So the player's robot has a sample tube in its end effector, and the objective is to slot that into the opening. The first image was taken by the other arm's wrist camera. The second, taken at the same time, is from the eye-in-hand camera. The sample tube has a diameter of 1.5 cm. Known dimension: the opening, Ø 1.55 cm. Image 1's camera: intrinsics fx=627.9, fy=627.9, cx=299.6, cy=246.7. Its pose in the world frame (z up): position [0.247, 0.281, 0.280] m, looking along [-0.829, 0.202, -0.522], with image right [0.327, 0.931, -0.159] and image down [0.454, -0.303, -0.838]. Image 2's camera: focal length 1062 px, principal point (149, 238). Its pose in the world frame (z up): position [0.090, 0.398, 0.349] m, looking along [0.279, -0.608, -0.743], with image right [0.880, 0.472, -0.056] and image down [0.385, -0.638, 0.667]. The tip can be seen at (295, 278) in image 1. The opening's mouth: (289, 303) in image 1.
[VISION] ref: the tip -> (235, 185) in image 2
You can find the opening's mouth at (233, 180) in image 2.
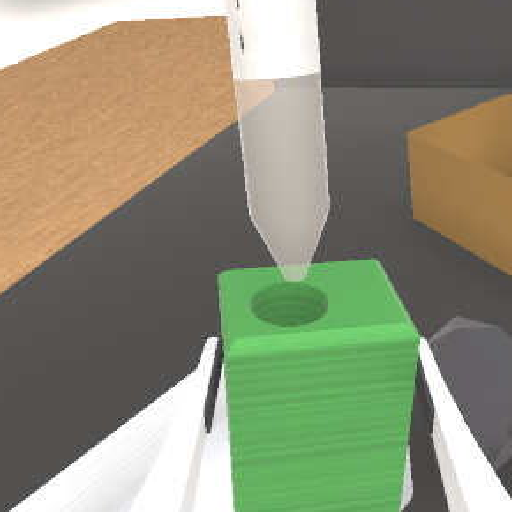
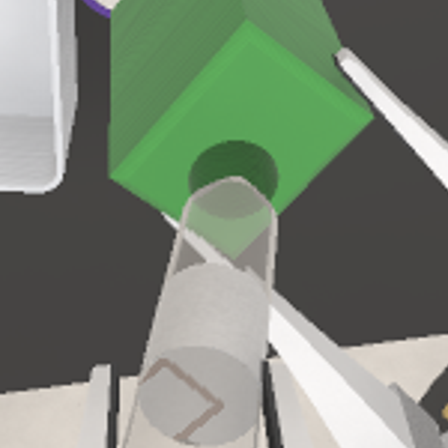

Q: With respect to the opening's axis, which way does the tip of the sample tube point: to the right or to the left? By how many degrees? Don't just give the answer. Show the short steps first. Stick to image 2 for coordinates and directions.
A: Tip at (235, 185)
50 mm back along its center line: (205, 363)
If it were straight, that would be at (273, 384)
The difference has a component of 63.1 px to the left
At about 7.94 px/mm, that's 63.1 / 7.94 = 7.9 mm
Its back end leans asin(7.9 / 50) = 9° that way, so its tip points to the right
=> right, 9°
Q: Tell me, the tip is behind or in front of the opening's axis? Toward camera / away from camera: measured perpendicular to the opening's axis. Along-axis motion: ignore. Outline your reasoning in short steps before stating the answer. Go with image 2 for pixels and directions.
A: Image 2: tip at (235, 185), opening at (233, 180)
Image 1: tip at (295, 278), opening at (289, 303)
Let g be the gap along the axis, d the offset away from image 2's camera, and s the offset to the right in image 2
s ≈ 0.3 mm
In image 2 it looks 0.9 mm out along the axis: 0.51 g + 0.86 d = 0.9
In image 1 it looks 4.8 mm out along the axis: 0.83 g - 0.47 d - 0.29 s = 4.8
Solving: g = 4.9 mm, d = -1.8 mm
=> in front
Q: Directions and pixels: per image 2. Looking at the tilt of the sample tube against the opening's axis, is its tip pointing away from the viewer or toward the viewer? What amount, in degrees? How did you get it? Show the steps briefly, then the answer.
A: Tip at (235, 185)
50 mm back along its center line: (205, 363)
If it were straight, that would be at (273, 384)
The difference has a component of 28.7 px toward the viewer
At about 6.07 px/mm, that's 28.7 / 6.07 = 4.7 mm
Its back end leans asin(4.7 / 50) = 5° that way, so its tip points away from the viewer
=> away, 5°
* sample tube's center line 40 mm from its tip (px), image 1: (276, 63)
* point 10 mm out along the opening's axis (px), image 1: (289, 258)
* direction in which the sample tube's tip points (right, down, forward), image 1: [0.08, 0.94, 0.33]
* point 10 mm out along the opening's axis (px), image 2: (239, 211)
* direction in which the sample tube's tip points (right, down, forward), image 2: [0.15, -0.49, 0.86]
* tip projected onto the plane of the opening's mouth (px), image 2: (233, 171)
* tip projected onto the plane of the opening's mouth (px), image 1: (295, 299)
